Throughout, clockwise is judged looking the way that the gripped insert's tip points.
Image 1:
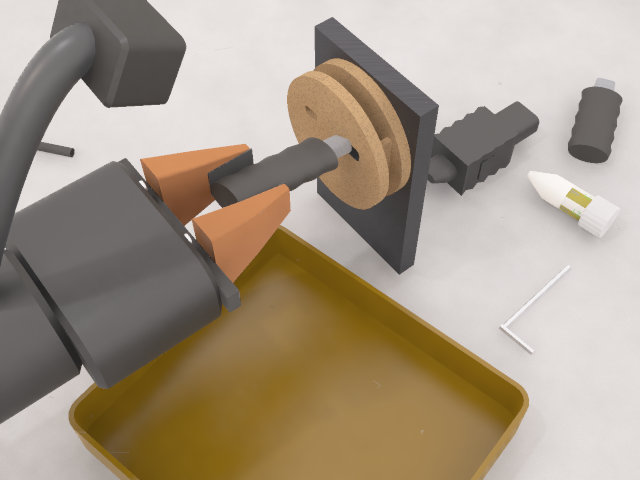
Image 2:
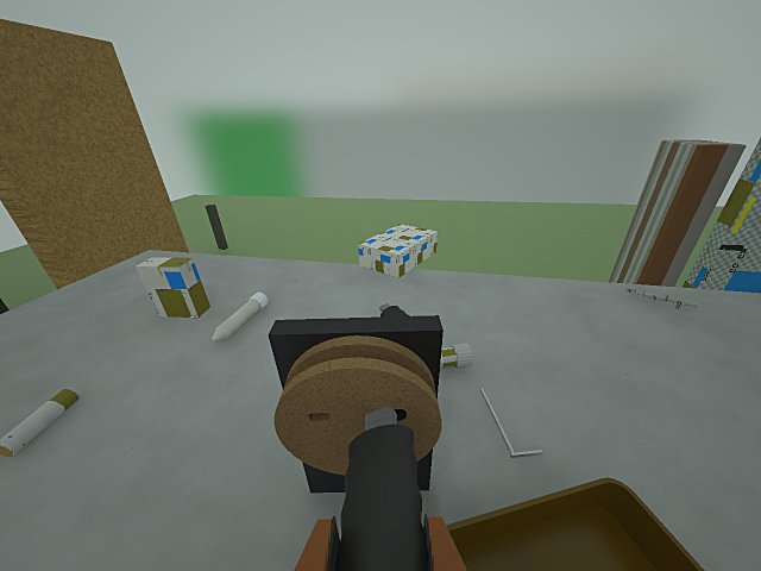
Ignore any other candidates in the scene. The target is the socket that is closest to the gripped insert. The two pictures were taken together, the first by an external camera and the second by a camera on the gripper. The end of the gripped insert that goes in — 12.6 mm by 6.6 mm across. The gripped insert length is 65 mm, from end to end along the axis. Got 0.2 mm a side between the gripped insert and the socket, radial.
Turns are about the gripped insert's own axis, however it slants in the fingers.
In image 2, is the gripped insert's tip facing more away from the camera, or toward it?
Away
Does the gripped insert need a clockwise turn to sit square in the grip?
Yes
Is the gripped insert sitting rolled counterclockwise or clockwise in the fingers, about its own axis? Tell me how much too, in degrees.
Counterclockwise, 25°
